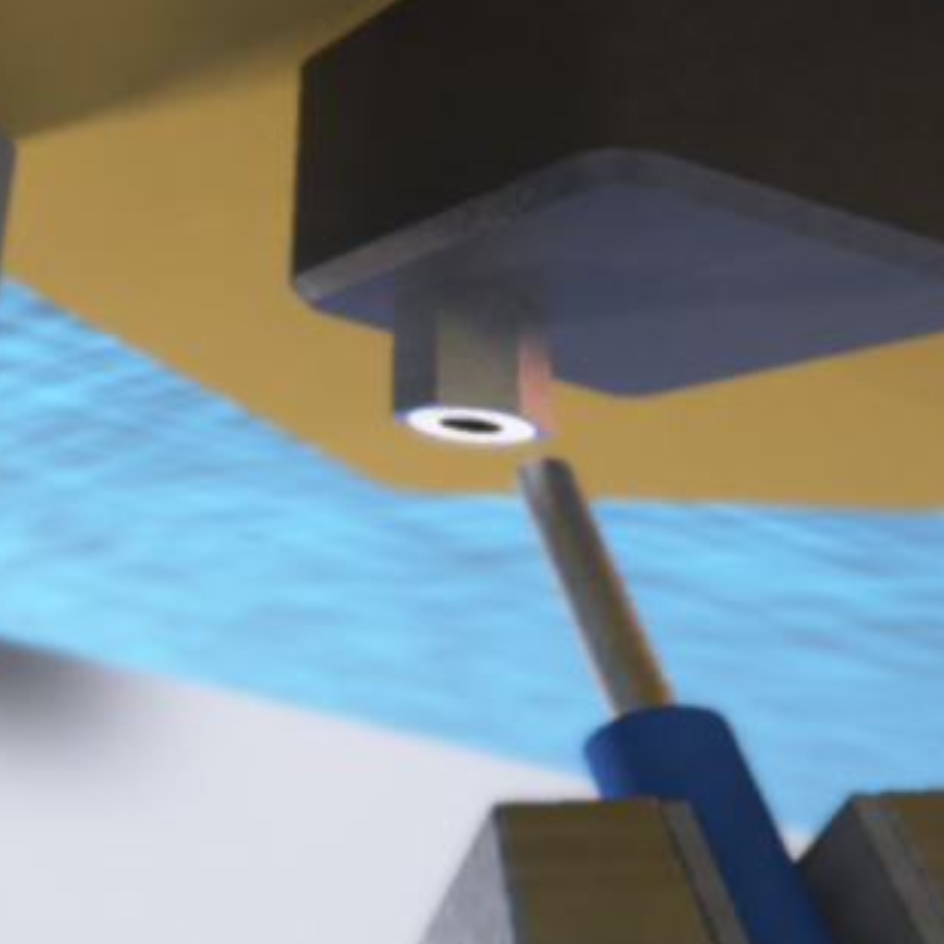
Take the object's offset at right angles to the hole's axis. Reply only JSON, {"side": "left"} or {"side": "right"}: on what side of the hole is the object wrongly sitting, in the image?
{"side": "right"}
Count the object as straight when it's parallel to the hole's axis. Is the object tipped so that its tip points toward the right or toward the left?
Its tip points toward the left.
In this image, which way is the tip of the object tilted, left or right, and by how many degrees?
Left, 18 degrees
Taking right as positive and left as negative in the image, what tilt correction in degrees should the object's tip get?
18°
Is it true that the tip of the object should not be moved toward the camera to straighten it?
No
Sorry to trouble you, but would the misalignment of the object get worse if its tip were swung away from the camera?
Yes
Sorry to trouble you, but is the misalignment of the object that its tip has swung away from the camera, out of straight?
Yes
